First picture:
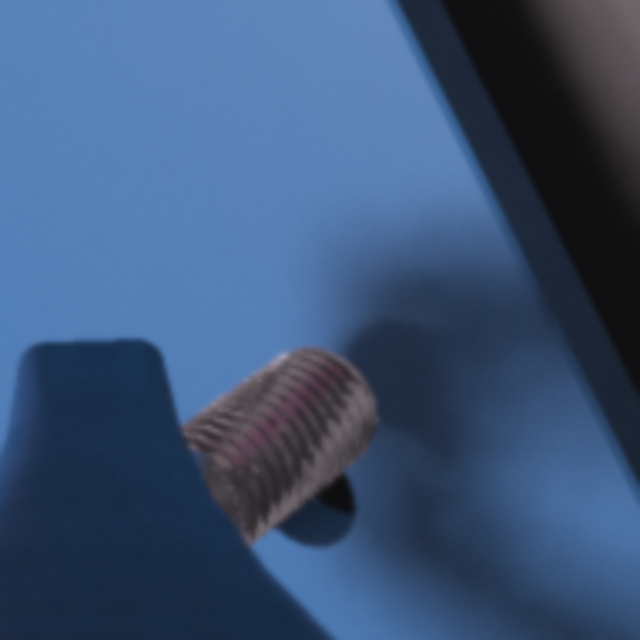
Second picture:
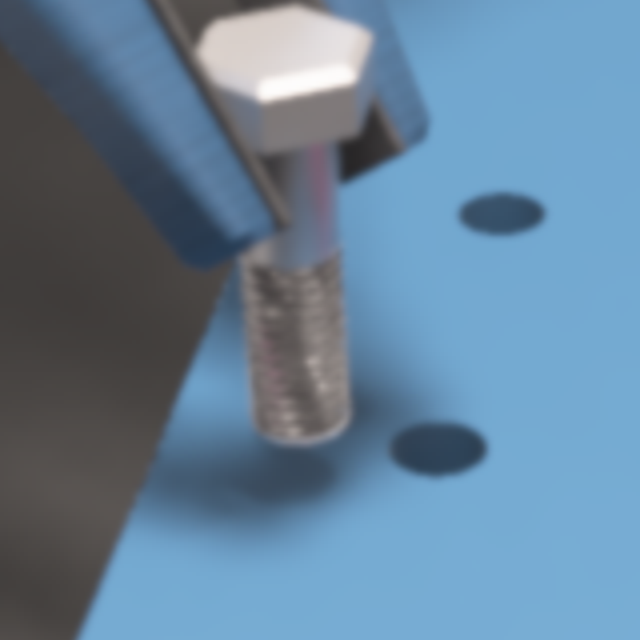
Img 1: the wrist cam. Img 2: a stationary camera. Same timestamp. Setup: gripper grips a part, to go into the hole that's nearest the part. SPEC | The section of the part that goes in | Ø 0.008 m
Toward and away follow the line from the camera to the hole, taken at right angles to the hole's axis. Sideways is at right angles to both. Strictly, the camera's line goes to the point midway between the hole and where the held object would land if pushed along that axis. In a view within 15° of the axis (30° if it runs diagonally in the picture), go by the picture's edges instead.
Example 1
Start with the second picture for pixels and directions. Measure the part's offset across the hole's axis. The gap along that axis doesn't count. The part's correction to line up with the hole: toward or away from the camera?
Away
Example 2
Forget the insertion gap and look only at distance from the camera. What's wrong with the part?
Too close to the camera.
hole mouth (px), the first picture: (302, 492)
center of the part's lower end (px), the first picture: (324, 402)
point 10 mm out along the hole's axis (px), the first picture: (228, 555)
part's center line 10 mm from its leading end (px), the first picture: (242, 464)
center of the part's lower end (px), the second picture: (300, 419)
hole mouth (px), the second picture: (438, 448)
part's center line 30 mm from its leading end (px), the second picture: (281, 79)
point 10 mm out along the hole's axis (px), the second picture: (435, 345)
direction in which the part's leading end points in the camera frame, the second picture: [0.04, 0.81, 0.58]
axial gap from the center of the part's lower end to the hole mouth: 0.007 m
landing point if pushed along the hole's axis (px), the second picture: (304, 488)
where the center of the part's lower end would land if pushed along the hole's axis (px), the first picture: (371, 365)
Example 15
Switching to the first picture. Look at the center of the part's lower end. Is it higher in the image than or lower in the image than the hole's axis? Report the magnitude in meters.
higher, 0.004 m
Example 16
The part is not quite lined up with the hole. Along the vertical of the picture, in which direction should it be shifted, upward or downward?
Downward
